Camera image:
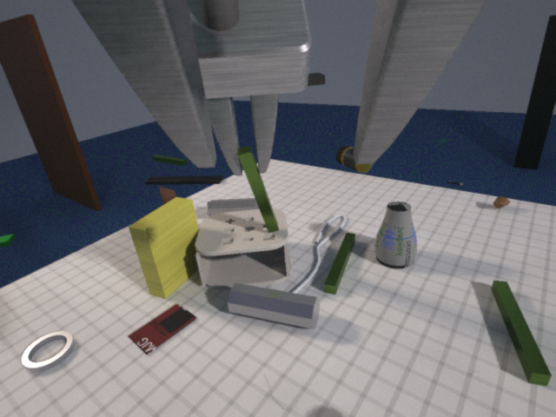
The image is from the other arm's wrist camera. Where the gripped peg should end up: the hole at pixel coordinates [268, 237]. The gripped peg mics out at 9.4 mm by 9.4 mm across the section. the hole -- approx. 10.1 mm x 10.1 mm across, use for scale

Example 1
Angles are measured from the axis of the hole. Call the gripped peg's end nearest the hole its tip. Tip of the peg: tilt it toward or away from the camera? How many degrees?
Toward, 15°
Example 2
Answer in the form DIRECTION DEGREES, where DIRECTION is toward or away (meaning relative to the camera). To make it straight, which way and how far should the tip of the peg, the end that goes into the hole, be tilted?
toward 15
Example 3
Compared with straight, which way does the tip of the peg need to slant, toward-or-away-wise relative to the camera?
Toward the camera
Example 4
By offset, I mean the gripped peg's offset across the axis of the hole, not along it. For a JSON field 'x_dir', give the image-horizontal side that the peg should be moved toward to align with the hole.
left
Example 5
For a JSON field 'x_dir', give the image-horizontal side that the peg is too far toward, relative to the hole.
right
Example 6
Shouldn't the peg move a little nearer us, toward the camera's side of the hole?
Yes
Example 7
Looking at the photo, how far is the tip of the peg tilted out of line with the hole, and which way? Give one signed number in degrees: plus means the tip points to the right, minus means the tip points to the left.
11°
